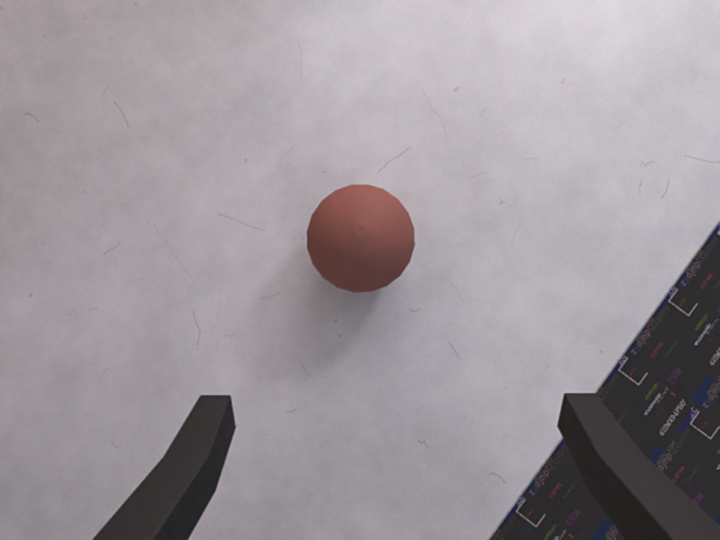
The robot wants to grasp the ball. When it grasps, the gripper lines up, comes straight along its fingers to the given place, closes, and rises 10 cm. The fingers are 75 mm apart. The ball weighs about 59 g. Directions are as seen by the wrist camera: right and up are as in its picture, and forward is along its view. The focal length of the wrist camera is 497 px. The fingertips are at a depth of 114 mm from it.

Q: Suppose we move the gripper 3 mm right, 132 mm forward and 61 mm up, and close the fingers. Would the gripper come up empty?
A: Yes.

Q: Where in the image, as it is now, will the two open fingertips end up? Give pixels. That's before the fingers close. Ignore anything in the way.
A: (307, 212) and (459, 211)

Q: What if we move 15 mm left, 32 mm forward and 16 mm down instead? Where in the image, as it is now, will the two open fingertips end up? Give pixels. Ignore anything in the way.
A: (208, 436) and (463, 435)

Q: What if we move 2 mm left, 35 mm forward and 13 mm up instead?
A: (258, 335) and (508, 333)
